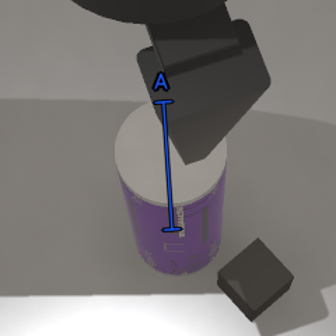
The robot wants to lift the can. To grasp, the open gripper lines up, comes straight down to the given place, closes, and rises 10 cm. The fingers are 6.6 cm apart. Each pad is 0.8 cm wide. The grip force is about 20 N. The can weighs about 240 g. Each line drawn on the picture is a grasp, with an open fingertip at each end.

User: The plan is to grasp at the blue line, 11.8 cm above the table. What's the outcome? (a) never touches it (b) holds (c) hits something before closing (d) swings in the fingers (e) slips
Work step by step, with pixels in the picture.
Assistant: Open fingertips: (163, 102) and (172, 229)
Way in: clear.
The fingers overlap it by 1.6 cm from their tips.
Width at the pads: 5.2 cm
Once gripped, the pads press on it head-on.
Weight: about 240 g
Center of mass: (175, 198), 0.2 cm horizontally from the middle of where it's gripped
The pads can hold that.
Answer: b
